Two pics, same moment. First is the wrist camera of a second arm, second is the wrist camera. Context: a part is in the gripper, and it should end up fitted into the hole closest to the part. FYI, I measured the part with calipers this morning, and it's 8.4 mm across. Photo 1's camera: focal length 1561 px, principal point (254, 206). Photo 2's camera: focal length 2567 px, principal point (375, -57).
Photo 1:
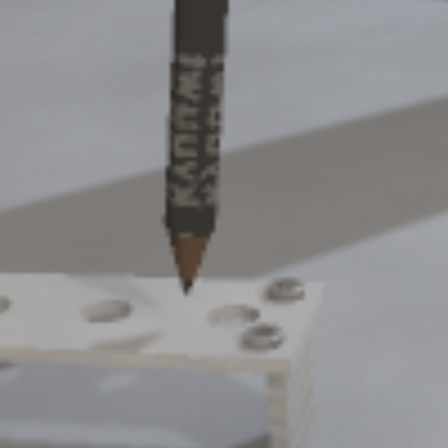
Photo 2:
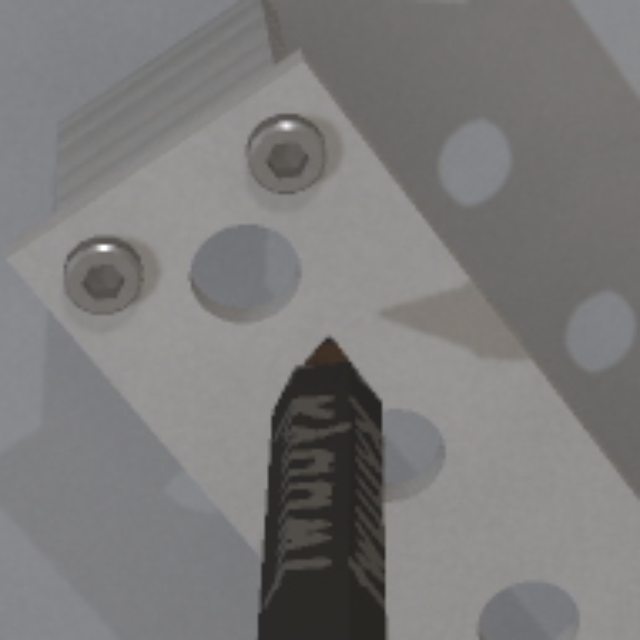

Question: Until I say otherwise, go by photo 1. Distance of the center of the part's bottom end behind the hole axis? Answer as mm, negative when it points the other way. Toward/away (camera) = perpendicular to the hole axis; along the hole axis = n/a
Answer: -1.3
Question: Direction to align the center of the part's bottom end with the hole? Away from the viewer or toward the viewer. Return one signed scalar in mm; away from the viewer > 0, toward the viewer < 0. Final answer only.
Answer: 1.3
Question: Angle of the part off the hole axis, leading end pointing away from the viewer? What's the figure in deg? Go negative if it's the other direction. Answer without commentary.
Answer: -1
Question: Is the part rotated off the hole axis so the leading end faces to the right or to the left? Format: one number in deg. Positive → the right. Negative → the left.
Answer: -7
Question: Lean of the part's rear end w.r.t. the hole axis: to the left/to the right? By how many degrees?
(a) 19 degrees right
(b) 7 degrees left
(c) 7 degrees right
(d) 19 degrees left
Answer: c
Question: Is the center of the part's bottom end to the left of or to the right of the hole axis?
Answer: left
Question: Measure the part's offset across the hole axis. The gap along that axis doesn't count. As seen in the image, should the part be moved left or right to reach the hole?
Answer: Right
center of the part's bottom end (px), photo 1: (186, 293)
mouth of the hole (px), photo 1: (232, 316)
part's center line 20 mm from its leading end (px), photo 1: (192, 175)
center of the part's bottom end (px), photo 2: (328, 341)
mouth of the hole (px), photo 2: (245, 274)
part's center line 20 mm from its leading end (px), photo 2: (325, 465)
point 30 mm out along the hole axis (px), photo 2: (274, 477)
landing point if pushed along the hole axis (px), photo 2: (322, 309)
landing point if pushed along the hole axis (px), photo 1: (188, 323)
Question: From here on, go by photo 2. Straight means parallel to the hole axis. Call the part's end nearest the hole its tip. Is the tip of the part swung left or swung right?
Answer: It's swung right.
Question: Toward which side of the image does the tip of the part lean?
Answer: Right
